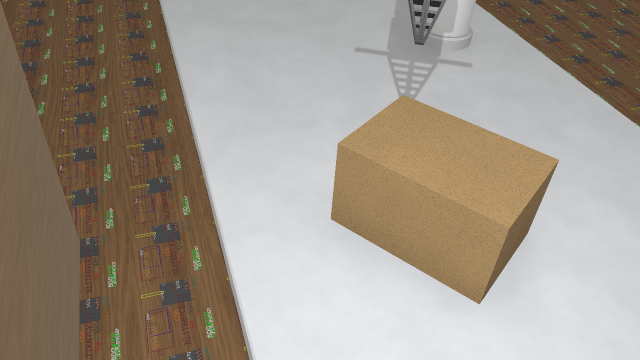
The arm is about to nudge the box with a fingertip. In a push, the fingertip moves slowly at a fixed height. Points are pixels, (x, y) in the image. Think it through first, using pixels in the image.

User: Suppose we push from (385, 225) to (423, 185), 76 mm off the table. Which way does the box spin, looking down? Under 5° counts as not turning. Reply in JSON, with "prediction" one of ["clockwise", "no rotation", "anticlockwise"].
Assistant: Center of mass: (438, 191)
Looking along the push, its line passes 2 mm left of the center of mass.
That leaves almost no lever to turn it.
Answer: {"prediction": "no rotation"}
